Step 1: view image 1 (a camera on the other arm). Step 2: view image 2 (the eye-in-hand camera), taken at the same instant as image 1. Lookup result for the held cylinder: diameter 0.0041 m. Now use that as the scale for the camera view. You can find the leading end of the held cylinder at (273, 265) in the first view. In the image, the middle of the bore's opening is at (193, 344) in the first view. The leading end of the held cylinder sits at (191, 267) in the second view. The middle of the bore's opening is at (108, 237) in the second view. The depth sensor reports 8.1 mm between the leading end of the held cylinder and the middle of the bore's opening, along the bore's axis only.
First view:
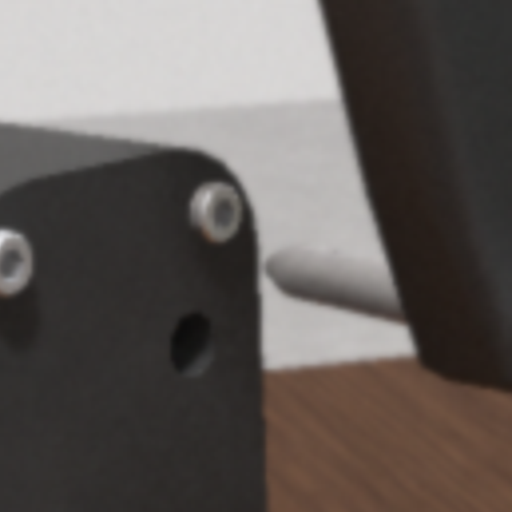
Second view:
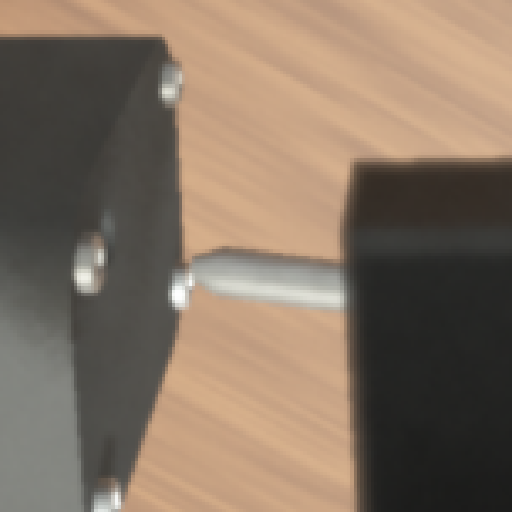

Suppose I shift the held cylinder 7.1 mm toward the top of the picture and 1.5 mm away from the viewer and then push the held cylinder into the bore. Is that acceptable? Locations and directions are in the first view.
No. That move goes the wrong way. Tilt the held cylinder's tail end 2° toward the top of the picture and 7° away from the viewer, pivoting on its tip. Move the held cylinder 7.1 mm toward the bottom of the picture and 1.5 mm away from the viewer. Then guide it straight in.
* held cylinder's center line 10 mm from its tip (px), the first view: (362, 286)
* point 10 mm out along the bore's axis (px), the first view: (287, 363)
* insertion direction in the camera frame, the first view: [-0.76, -0.19, 0.63]
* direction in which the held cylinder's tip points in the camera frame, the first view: [-0.67, -0.22, 0.71]
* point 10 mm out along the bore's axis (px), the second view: (226, 239)
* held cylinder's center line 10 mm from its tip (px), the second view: (315, 283)
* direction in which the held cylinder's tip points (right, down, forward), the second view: [-0.99, -0.13, 0.02]
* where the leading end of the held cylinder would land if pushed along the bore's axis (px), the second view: (90, 266)
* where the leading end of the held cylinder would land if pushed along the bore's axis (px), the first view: (196, 252)

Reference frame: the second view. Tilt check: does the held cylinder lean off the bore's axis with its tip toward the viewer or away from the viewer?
toward

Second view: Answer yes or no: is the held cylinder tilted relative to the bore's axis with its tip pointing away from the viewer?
no
